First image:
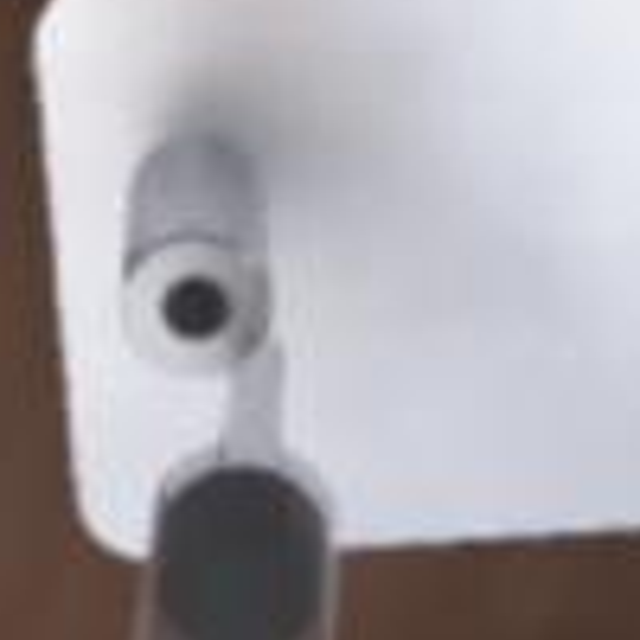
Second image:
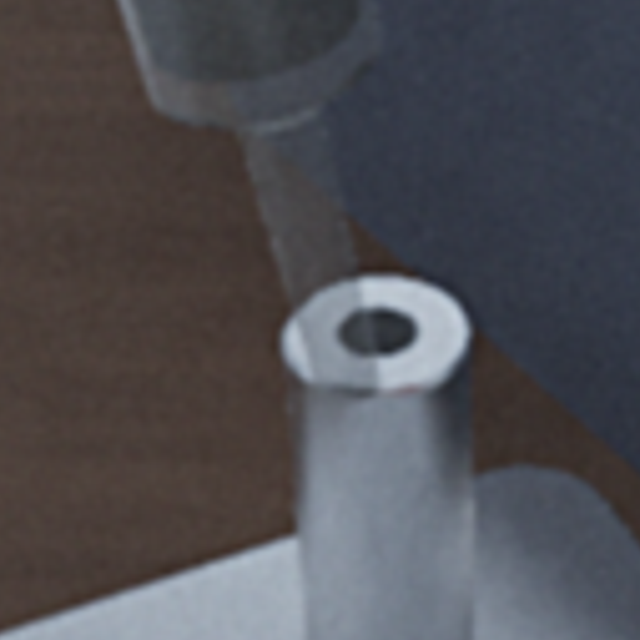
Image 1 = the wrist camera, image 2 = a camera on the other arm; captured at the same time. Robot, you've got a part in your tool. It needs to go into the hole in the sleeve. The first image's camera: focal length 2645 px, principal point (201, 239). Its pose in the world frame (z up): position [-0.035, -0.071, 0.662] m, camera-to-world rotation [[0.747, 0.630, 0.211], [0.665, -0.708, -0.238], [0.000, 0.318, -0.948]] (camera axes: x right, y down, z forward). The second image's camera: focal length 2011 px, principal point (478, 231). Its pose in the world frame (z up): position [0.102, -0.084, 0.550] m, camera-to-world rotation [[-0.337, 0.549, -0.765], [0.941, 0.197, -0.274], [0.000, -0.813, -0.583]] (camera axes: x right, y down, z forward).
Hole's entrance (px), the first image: (195, 308)
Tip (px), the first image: (259, 353)
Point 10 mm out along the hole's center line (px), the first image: (195, 355)
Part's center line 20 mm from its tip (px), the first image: (247, 494)
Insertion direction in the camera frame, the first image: [0.00, -0.32, 0.95]
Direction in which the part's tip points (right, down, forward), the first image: [0.06, -0.46, 0.89]
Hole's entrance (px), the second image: (377, 331)
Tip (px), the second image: (350, 386)
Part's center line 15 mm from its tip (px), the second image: (296, 183)
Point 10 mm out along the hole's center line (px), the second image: (373, 201)
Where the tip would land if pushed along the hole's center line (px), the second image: (350, 392)
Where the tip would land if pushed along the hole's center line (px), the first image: (258, 351)
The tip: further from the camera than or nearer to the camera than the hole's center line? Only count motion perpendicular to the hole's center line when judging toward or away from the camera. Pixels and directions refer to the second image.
Nearer
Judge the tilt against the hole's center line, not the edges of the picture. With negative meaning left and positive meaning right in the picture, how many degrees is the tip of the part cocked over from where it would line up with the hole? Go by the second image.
9.3°
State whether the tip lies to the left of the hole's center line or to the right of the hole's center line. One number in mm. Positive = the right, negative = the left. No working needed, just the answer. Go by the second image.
-2
